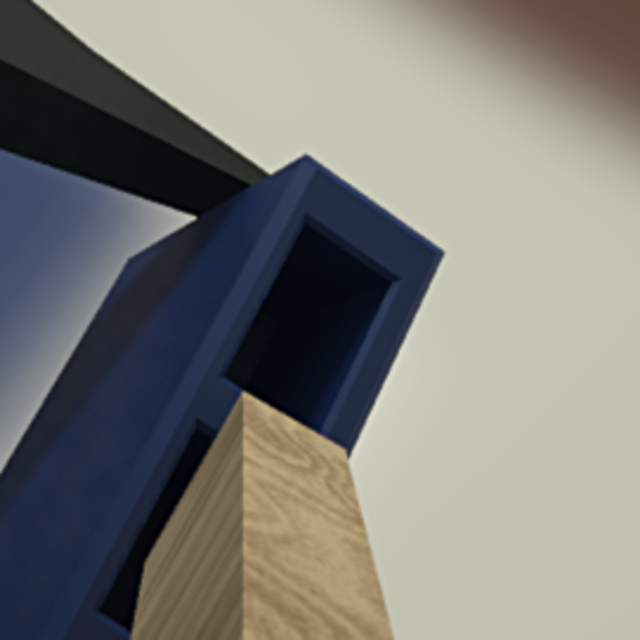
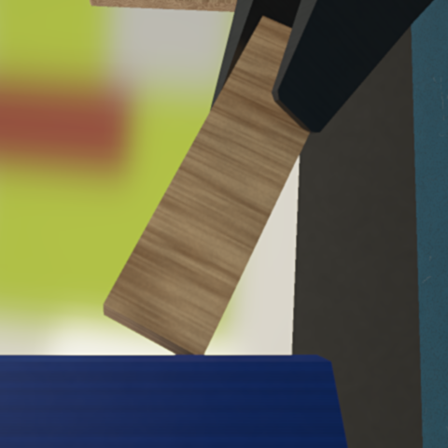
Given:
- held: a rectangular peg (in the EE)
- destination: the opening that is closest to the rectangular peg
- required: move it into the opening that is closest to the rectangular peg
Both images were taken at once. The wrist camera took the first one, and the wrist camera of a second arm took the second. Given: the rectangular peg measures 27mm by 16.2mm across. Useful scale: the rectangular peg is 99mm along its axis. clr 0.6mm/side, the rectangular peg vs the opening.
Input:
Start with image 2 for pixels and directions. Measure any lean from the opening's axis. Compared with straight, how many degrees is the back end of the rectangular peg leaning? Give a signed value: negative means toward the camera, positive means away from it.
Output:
-7°
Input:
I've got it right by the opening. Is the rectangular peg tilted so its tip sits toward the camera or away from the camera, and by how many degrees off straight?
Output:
Tip away from the camera, 7°
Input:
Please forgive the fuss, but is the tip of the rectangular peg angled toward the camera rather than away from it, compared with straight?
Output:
No
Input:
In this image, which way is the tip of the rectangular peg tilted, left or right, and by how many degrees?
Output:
Left, 29 degrees
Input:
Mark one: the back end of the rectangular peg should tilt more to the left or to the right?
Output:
left
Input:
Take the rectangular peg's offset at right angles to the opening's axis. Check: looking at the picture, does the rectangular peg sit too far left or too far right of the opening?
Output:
Too far left
